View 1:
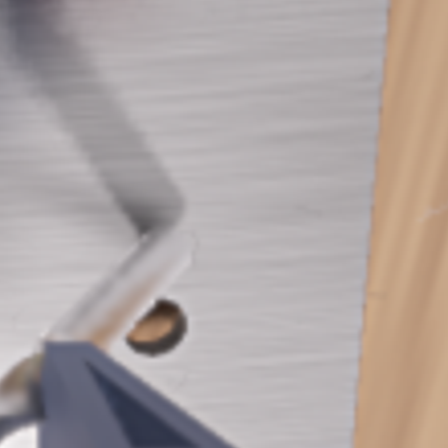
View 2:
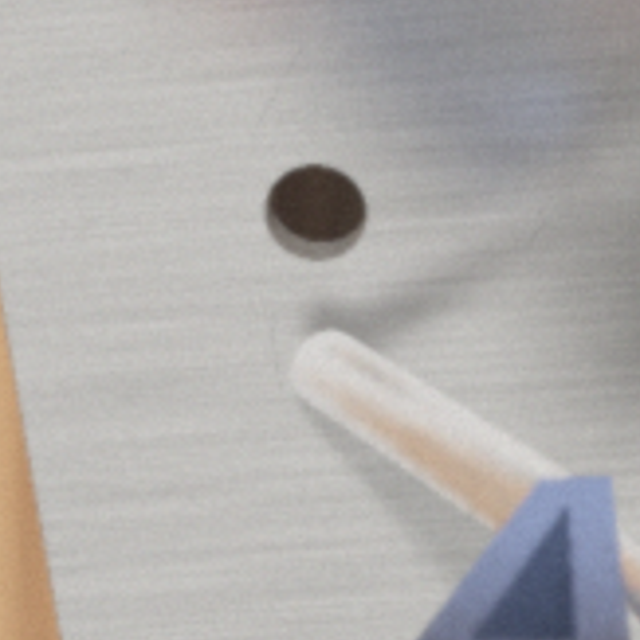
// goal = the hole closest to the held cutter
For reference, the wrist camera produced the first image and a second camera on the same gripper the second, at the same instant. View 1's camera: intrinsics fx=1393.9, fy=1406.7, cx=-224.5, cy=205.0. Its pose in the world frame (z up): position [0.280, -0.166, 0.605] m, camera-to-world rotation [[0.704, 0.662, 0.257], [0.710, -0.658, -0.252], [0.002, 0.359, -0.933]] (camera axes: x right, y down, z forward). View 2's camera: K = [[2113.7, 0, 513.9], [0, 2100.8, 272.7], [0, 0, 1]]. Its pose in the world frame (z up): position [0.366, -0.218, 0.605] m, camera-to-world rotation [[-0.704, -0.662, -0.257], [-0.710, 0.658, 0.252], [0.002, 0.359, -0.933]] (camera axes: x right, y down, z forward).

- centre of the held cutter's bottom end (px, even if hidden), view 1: [168, 248]
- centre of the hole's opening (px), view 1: [155, 327]
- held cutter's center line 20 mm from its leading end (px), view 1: [83, 336]
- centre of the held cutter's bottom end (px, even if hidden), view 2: [321, 364]
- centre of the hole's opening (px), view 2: [315, 213]
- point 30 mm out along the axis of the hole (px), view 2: [259, 432]
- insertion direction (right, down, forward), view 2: [0.00, -0.36, 0.93]
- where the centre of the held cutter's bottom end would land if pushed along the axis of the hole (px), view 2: [324, 350]
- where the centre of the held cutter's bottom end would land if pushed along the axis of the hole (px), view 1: [161, 239]
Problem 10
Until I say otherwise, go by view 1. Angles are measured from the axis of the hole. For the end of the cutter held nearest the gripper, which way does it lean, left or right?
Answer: left
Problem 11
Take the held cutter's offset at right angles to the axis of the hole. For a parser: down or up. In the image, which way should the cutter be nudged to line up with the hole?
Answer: down
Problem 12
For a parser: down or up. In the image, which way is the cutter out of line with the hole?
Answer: up
